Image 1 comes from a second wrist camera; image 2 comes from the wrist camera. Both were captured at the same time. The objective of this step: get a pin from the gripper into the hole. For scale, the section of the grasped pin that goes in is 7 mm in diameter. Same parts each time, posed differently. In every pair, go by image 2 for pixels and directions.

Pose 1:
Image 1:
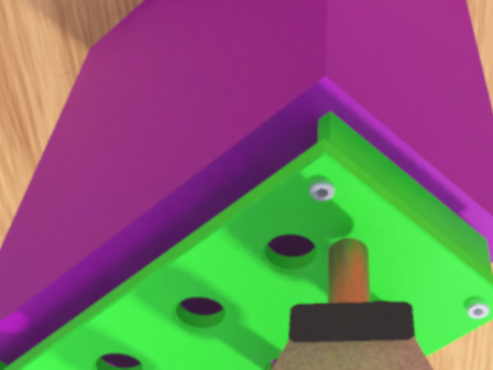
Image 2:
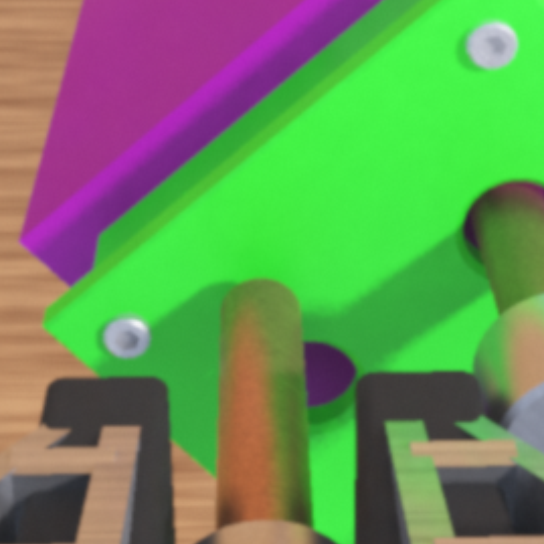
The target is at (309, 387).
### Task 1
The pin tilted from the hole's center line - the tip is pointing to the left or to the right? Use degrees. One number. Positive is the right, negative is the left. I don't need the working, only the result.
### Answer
0.0

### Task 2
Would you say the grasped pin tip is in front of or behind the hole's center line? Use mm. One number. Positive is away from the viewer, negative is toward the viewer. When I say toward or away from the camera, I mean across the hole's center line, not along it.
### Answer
-11

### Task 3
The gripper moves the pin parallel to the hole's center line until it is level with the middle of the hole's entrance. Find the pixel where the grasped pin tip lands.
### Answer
(260, 291)

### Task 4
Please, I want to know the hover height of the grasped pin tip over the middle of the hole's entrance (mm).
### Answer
3 mm

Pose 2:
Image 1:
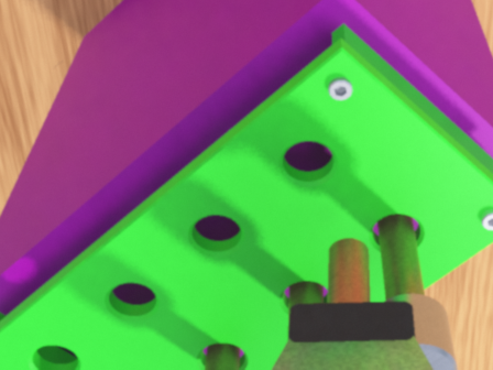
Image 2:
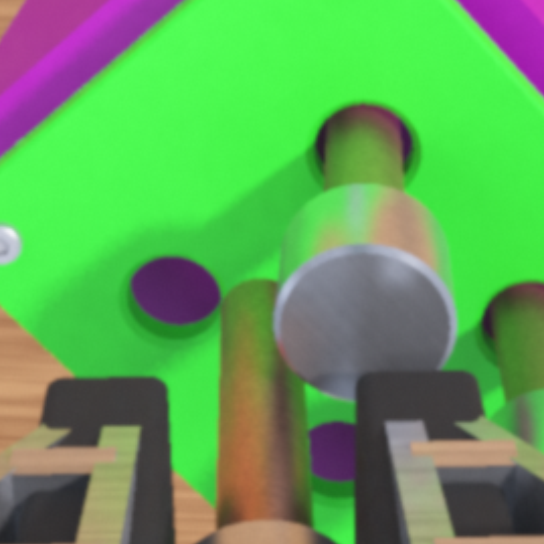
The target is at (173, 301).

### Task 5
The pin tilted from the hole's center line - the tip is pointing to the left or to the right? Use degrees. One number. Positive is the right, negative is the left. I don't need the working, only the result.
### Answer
-4.4

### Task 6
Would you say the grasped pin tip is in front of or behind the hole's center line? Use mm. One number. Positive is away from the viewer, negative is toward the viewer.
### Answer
-8

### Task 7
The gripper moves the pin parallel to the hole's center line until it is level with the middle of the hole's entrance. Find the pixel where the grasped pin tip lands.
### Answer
(267, 243)

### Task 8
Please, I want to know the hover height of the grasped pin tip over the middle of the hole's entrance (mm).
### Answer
12 mm

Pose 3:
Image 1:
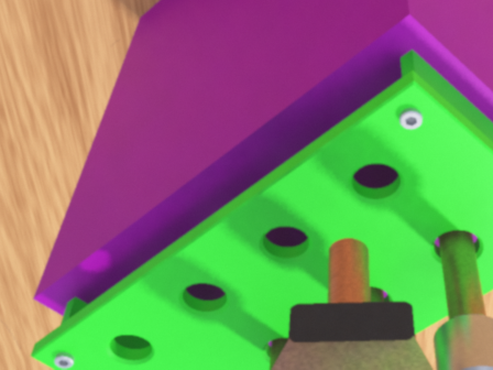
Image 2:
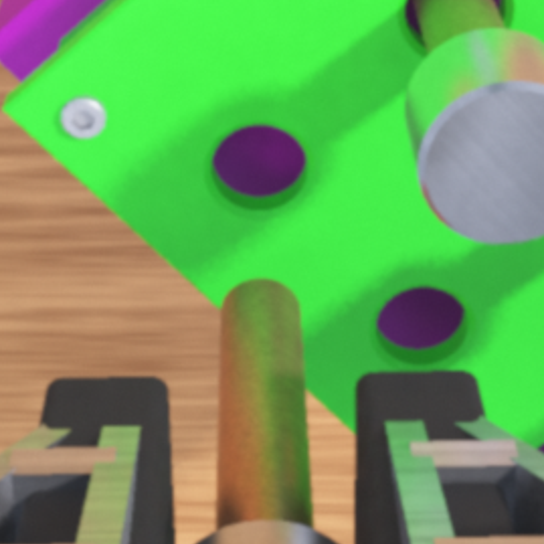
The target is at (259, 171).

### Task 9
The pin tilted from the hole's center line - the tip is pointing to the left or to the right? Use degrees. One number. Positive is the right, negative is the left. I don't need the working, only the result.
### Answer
0.0

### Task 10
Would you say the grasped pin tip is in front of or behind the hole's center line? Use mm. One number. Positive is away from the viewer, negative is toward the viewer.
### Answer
+5

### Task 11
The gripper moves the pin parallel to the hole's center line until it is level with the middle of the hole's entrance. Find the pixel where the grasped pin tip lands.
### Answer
(258, 220)

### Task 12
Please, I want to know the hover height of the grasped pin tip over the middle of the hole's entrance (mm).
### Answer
15 mm

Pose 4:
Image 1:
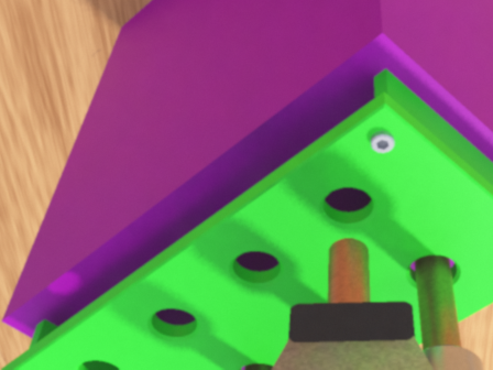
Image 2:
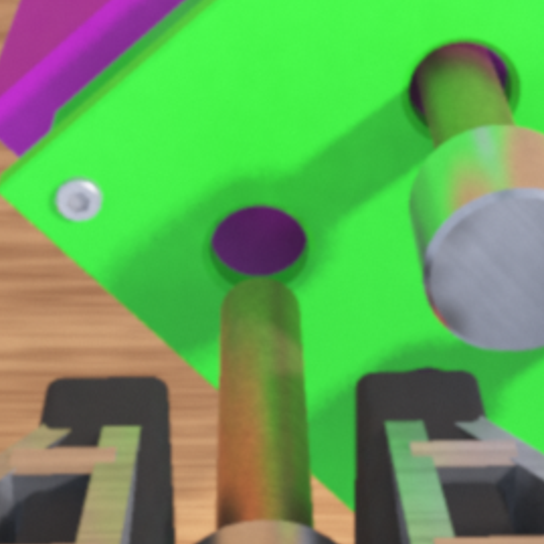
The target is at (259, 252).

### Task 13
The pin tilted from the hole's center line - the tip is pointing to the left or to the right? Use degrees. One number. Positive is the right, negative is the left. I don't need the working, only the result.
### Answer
0.0

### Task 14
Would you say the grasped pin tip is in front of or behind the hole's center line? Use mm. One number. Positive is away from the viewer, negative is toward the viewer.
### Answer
0

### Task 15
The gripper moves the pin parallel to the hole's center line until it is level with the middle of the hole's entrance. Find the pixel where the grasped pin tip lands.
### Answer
(259, 252)

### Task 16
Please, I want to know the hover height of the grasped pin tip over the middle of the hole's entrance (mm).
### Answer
9 mm

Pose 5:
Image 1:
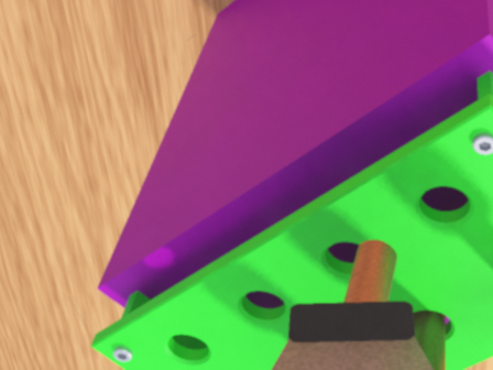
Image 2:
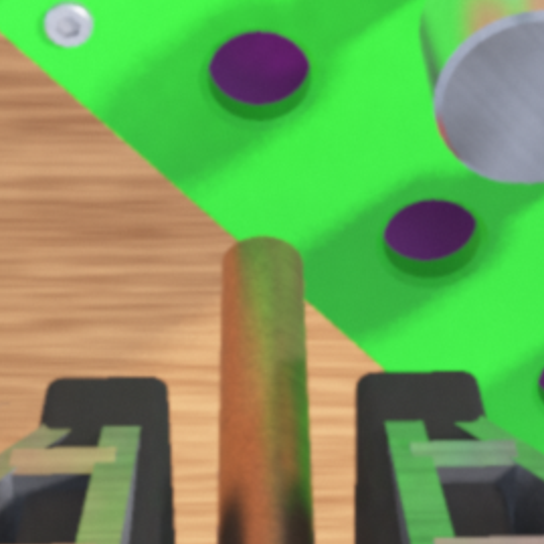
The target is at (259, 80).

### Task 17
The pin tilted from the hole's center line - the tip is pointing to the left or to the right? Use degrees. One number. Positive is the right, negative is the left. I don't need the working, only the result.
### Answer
+0.2

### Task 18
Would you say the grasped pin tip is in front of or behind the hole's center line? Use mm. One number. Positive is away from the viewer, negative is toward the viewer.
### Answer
+11

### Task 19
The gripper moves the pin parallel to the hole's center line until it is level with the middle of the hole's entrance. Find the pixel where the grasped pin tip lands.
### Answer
(260, 186)

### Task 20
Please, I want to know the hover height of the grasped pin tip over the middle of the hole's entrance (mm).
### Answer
11 mm

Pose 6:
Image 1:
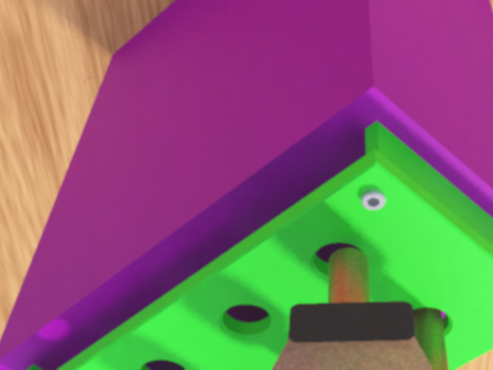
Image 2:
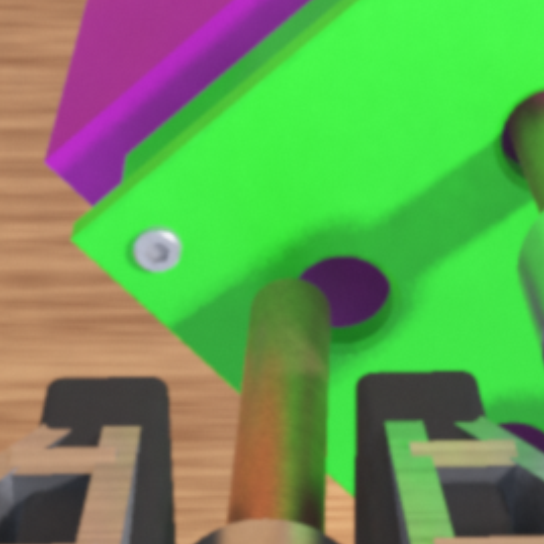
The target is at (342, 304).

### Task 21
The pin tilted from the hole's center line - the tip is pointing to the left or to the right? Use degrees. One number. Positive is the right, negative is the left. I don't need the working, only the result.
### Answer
+3.9

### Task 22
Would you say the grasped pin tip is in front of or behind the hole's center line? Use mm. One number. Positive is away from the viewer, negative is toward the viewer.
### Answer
-2

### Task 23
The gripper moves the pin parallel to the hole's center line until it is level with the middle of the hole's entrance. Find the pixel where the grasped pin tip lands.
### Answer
(290, 288)

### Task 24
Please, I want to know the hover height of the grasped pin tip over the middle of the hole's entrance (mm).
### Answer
3 mm
